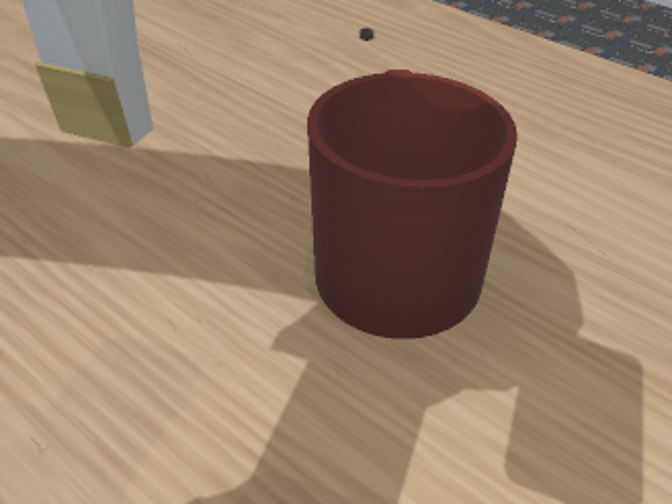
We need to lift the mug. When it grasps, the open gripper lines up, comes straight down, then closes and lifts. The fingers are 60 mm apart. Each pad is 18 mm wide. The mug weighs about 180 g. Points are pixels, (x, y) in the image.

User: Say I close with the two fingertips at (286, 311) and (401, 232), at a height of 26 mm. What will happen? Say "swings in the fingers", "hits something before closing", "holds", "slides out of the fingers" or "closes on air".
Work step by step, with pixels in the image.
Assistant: Way in: clear.
The fingers overlap it by 50 mm from their tips.
Width at the pads: 4 mm
Once gripped, the pads press on it head-on.
Weight: about 180 g
Center of mass: (403, 207), 39 mm horizontally from the middle of where it's gripped
The pads can hold that.
Answer: holds
